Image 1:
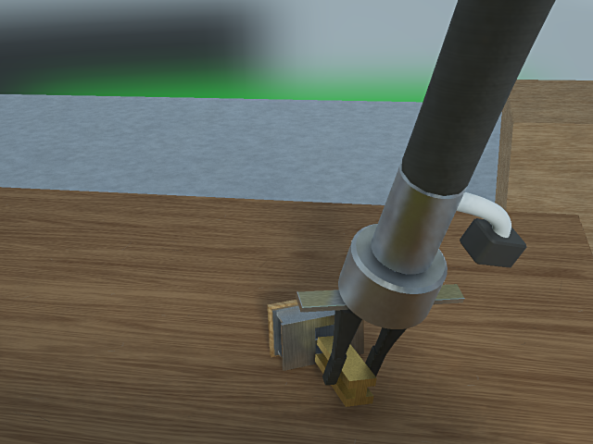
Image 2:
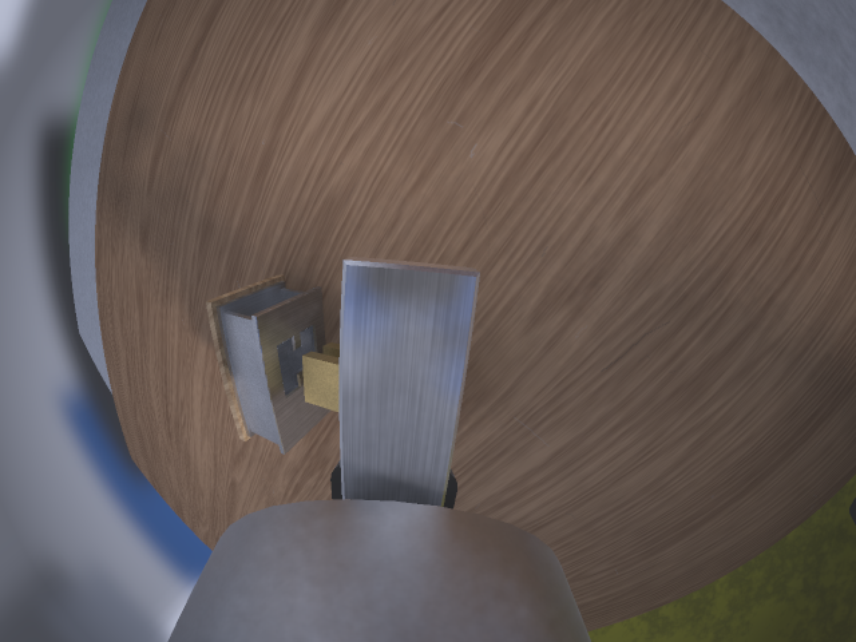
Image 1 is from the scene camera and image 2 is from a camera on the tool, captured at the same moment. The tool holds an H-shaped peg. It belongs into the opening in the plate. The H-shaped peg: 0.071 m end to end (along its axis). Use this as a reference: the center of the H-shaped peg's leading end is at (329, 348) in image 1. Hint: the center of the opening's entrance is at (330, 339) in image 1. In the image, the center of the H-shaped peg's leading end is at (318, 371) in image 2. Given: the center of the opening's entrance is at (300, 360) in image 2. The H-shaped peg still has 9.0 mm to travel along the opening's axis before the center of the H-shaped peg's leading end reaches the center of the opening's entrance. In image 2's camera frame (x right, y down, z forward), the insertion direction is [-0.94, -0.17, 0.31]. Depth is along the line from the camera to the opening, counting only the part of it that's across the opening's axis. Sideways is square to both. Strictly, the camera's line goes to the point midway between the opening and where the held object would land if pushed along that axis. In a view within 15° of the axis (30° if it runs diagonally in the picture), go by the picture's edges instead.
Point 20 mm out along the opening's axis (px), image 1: (338, 350)
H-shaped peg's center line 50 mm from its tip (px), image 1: (350, 378)
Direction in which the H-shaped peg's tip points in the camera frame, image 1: [-0.33, -0.36, 0.87]
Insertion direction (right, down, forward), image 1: [-0.32, -0.35, 0.88]
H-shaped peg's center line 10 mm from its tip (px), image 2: (333, 375)
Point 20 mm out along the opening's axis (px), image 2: (331, 369)
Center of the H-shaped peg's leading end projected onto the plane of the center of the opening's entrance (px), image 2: (304, 367)
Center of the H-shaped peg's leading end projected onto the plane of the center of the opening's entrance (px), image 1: (325, 343)

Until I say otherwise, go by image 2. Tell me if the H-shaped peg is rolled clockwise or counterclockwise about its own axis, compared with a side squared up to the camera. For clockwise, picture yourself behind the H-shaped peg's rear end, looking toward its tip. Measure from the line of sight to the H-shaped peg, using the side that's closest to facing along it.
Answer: Counterclockwise

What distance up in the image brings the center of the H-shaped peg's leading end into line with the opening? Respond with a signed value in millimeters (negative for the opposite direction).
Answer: 2.5

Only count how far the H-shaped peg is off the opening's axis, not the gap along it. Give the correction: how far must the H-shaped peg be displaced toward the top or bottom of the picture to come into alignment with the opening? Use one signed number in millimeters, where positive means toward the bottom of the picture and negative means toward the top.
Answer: -2.5 mm

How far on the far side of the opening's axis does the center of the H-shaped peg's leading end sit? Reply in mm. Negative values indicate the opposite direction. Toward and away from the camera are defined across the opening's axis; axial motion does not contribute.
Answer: 5.4

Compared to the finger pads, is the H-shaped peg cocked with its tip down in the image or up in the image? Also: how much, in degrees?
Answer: Down, 2°

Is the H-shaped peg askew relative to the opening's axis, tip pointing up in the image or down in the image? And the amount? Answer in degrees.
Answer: Down, 1°

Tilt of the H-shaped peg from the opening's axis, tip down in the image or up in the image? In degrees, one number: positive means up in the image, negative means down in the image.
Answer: -1

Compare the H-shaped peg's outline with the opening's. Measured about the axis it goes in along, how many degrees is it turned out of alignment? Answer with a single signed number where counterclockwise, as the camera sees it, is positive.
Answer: -8 degrees

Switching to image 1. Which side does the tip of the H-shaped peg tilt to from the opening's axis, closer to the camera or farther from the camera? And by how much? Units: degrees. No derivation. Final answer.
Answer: Closer, 1°
